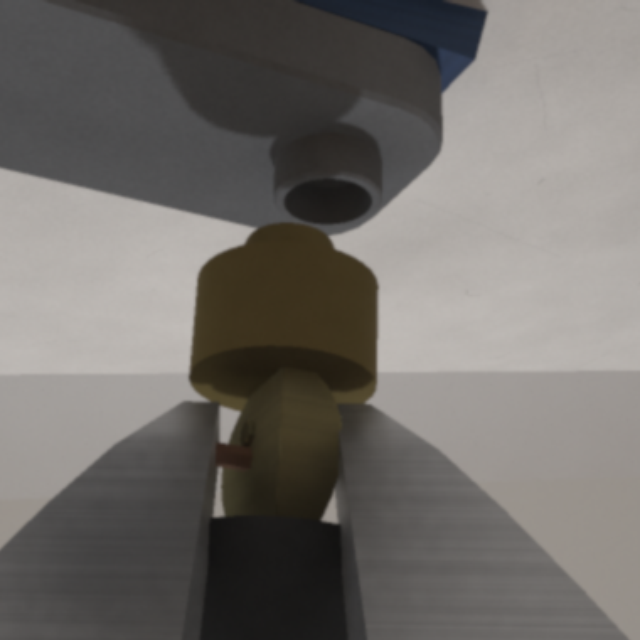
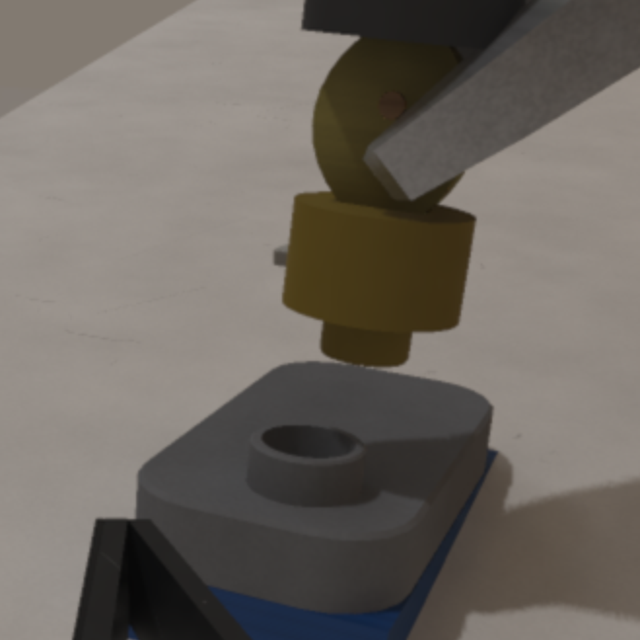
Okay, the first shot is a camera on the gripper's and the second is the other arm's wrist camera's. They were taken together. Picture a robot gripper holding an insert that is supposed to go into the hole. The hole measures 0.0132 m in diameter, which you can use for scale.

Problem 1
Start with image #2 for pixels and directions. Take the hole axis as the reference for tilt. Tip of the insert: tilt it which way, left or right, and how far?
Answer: 2° to the right

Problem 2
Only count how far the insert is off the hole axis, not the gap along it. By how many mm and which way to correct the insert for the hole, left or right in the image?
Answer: 6 mm left

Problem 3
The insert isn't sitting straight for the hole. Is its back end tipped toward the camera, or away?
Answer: Away

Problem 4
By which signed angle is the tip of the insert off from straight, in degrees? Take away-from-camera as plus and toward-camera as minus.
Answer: -2°

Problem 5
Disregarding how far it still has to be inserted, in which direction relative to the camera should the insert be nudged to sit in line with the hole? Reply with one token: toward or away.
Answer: toward

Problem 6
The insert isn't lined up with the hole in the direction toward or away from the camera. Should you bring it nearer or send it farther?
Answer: Nearer

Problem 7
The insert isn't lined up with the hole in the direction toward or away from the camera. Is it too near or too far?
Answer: Too far
